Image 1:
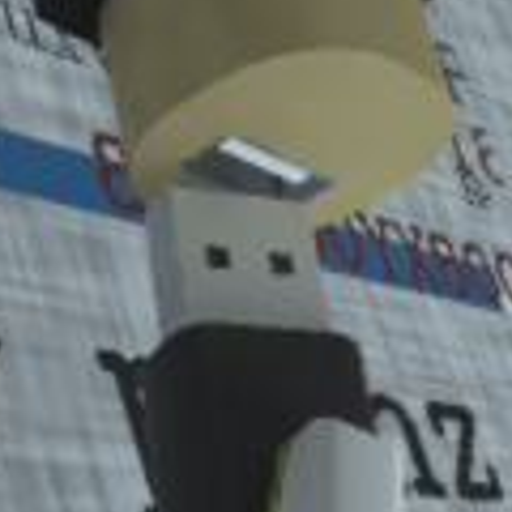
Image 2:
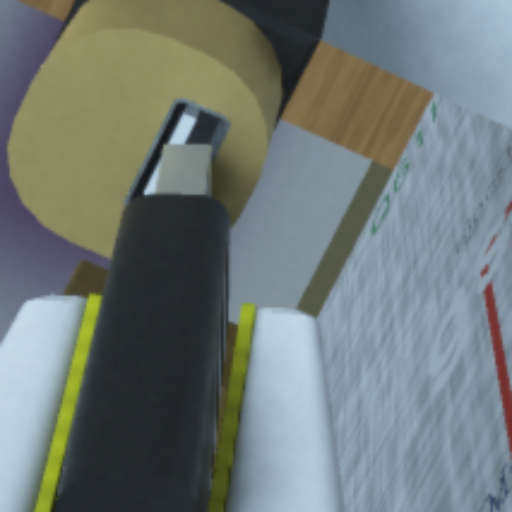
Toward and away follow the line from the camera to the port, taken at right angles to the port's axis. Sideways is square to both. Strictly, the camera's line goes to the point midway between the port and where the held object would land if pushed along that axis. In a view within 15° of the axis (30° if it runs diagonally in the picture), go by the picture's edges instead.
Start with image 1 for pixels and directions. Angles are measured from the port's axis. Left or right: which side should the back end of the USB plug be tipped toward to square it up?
Right

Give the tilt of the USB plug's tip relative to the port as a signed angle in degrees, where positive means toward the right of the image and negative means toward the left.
+5°

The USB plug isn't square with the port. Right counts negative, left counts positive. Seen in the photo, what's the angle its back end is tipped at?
5°

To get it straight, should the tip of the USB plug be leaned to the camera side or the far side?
Lean it 2° to the far side.

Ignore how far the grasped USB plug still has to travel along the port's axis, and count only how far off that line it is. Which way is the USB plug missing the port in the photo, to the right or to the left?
It's missing it to the left.

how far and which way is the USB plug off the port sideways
2.9 mm left

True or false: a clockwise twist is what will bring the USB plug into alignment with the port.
True
